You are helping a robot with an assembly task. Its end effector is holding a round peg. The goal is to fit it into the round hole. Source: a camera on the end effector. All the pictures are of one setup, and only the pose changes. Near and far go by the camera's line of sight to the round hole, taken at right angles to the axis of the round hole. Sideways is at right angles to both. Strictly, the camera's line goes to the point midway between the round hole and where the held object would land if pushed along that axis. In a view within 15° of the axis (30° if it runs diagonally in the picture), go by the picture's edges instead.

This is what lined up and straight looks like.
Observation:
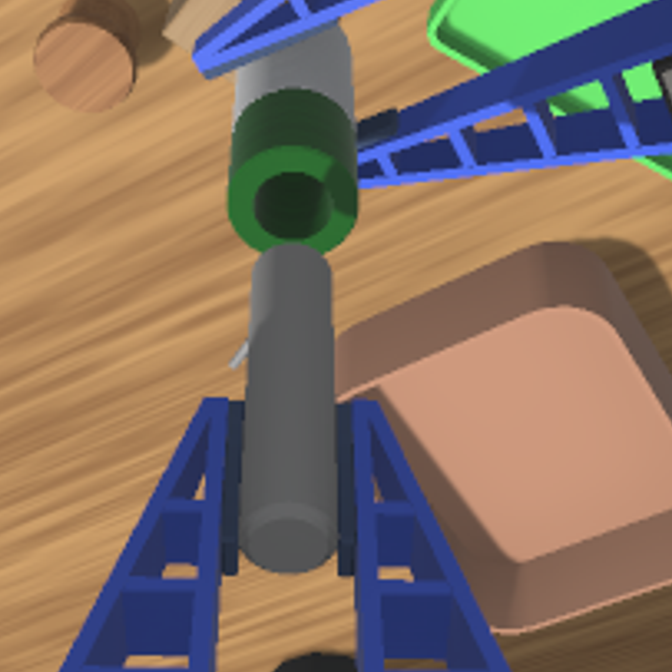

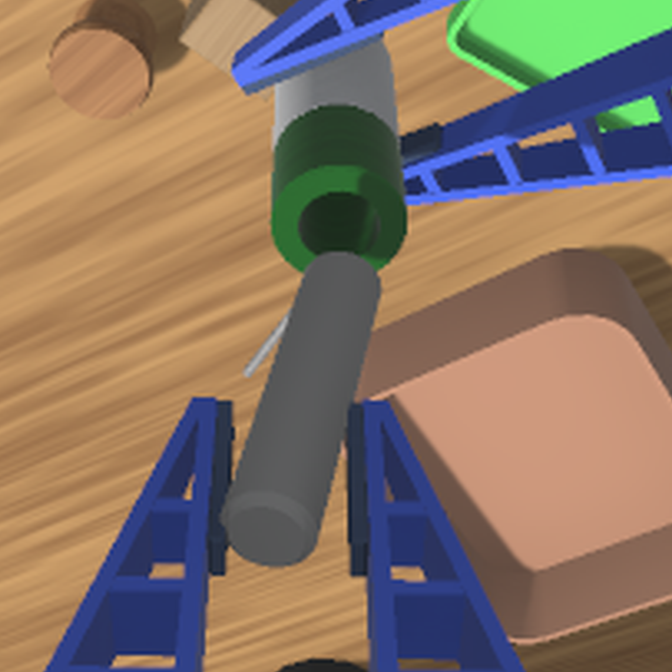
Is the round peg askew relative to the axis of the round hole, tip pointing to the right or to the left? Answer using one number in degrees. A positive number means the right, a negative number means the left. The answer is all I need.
10

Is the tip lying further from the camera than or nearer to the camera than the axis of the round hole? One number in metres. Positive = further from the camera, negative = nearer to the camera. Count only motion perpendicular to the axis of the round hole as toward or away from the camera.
0.002

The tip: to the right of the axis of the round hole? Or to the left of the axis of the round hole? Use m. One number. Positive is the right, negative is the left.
0.000

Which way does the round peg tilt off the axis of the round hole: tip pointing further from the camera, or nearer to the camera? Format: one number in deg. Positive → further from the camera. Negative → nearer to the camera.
3

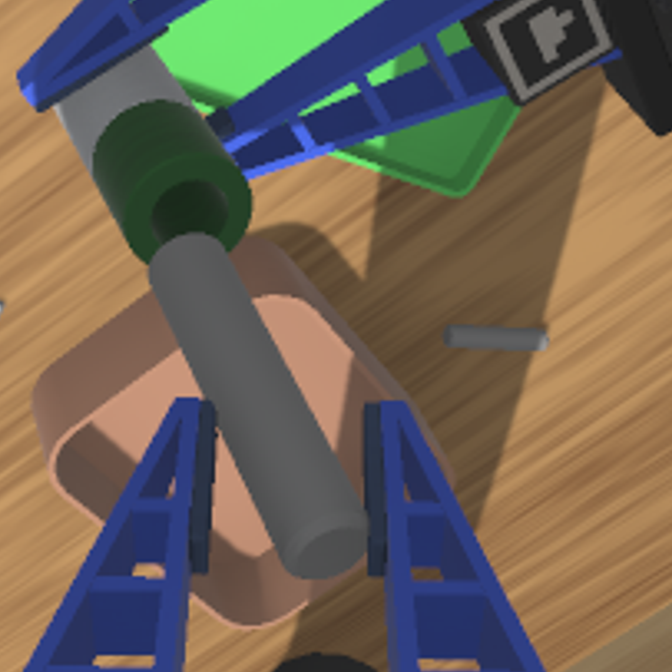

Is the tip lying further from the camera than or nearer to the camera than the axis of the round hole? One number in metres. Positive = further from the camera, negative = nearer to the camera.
-0.004

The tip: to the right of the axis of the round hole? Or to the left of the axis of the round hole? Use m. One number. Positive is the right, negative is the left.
-0.003

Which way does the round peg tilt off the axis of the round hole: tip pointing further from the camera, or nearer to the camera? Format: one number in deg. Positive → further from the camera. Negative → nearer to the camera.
-7

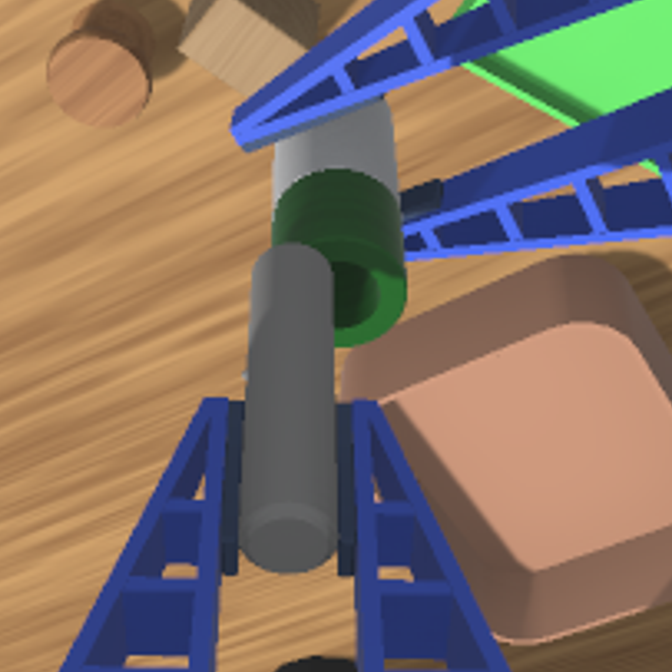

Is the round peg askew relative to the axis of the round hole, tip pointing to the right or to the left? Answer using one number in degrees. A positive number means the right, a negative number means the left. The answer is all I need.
0

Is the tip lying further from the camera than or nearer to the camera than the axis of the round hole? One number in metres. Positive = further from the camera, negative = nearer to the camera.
-0.005

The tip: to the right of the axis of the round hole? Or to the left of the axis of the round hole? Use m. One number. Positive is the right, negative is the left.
-0.006

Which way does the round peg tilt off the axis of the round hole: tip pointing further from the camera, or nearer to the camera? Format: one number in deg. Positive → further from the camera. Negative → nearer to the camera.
1

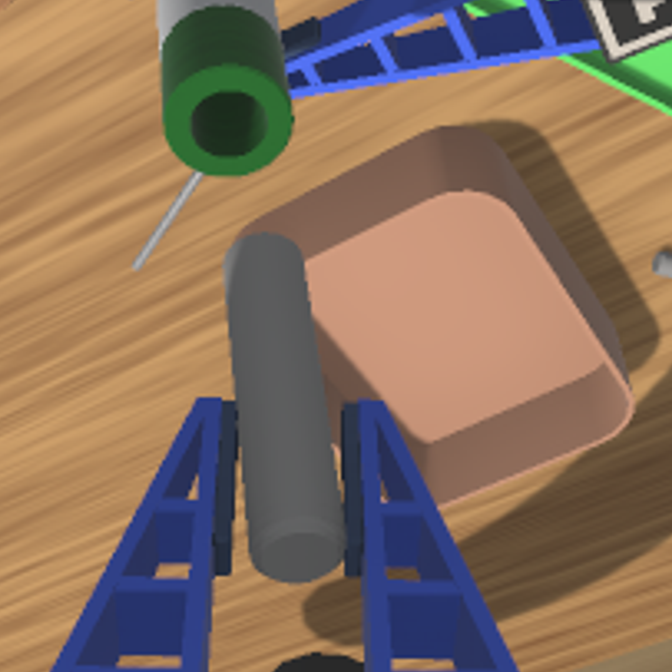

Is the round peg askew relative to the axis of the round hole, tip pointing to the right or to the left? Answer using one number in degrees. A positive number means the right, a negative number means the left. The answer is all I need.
0

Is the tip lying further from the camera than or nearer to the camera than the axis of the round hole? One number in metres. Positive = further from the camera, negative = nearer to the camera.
0.003

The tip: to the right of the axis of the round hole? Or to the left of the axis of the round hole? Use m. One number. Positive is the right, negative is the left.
0.002

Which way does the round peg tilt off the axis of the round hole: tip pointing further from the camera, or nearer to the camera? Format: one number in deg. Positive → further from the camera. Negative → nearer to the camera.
0

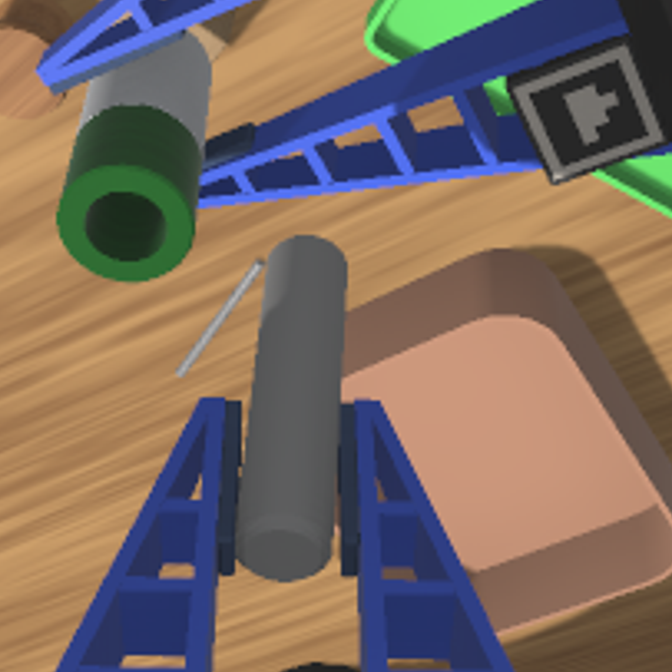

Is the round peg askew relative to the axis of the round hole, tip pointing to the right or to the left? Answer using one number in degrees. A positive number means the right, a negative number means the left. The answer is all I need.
3

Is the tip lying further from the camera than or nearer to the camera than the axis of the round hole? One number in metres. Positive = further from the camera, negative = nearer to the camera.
-0.003

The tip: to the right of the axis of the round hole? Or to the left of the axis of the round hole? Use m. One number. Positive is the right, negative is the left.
0.022

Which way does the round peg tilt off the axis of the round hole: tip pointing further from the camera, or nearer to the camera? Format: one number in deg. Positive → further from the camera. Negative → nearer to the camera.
-4

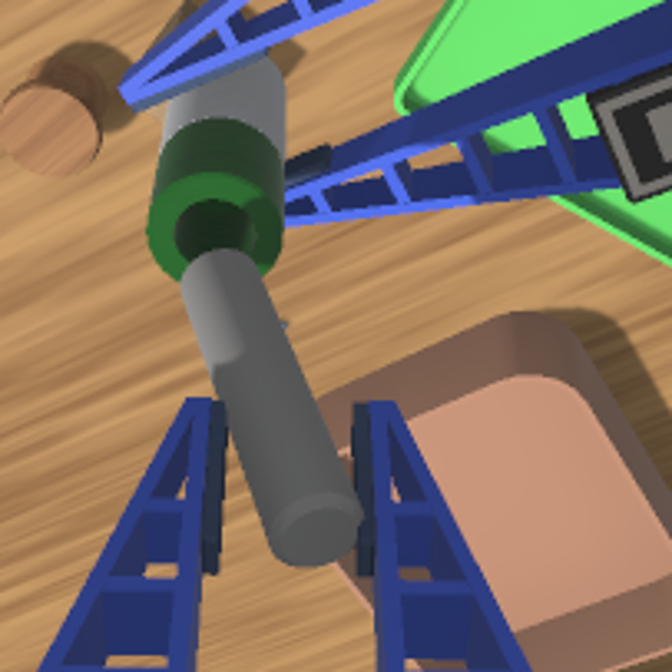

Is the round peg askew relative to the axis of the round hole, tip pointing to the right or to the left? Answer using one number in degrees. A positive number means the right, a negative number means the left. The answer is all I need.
-15

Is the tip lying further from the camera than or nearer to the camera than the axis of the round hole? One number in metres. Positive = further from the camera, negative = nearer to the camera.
0.001

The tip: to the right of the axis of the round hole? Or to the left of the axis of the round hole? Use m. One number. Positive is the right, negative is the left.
0.001

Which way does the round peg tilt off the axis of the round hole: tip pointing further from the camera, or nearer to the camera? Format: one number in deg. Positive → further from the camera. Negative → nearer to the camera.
-1

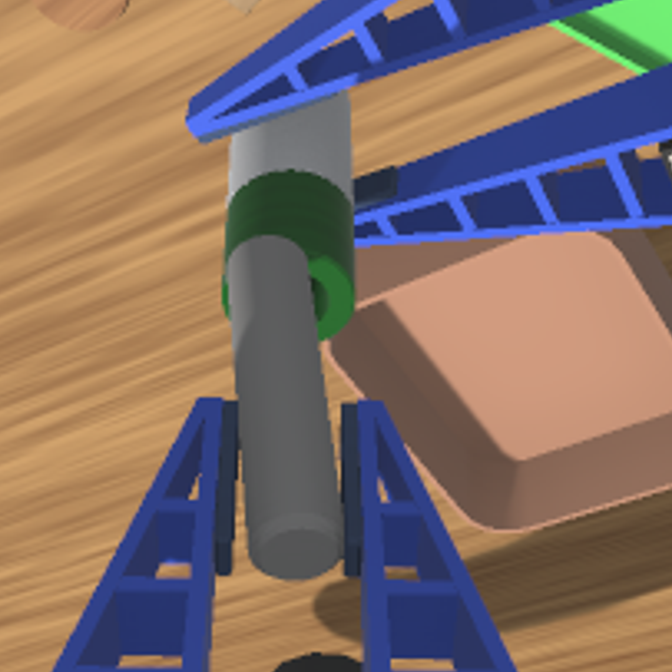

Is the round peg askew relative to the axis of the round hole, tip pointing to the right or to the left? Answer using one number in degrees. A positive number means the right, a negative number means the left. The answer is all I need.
-5

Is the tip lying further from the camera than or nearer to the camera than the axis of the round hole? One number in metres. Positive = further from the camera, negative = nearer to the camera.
-0.010

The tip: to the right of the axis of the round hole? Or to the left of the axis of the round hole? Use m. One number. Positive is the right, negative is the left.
-0.003

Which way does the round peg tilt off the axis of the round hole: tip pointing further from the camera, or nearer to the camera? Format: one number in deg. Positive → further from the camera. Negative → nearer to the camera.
4
